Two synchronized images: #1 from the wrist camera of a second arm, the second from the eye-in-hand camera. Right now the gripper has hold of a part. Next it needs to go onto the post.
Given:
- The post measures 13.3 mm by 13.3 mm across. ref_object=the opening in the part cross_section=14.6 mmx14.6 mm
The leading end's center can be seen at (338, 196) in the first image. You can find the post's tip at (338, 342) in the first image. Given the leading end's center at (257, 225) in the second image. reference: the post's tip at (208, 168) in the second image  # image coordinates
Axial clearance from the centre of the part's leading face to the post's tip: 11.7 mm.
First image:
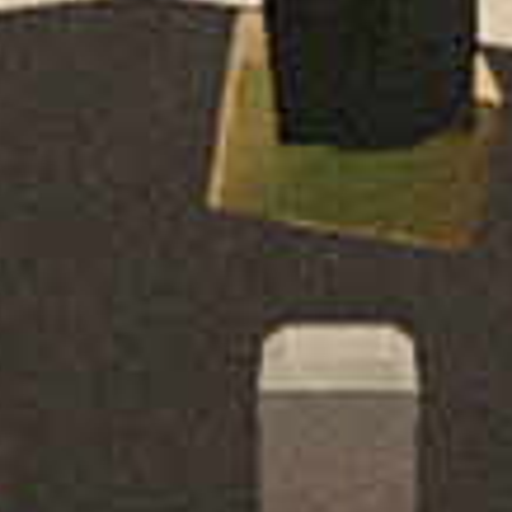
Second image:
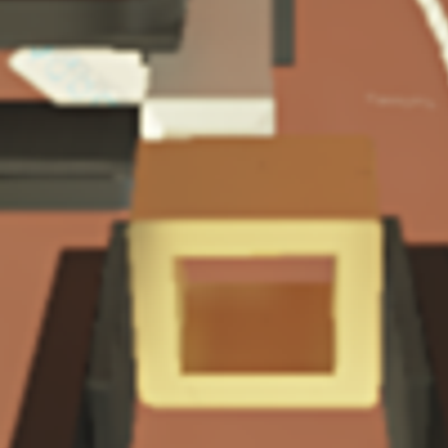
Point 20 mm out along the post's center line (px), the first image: (338, 115)
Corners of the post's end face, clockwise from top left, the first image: (286, 325), (390, 325), (393, 359), (283, 359)
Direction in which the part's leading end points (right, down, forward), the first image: [-0.17, 0.93, 0.32]
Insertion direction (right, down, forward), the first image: [0.00, 0.95, 0.31]
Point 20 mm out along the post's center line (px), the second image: (203, 270)
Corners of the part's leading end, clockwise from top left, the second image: (137, 133), (374, 132), (371, 311), (149, 311)
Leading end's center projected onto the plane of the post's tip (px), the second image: (257, 168)
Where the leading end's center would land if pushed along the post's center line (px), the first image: (338, 324)
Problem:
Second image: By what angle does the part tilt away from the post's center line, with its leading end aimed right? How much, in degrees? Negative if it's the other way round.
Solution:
+1
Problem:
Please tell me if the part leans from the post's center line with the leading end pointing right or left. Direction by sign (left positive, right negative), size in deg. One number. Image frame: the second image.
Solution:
-1
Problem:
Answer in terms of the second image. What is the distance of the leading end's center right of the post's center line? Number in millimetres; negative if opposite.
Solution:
+5.1
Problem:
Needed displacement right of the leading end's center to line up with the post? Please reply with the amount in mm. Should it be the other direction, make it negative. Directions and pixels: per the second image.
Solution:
-5.1
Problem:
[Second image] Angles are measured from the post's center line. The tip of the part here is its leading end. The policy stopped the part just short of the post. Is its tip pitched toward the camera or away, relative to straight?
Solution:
Its tip is pitched toward the camera.
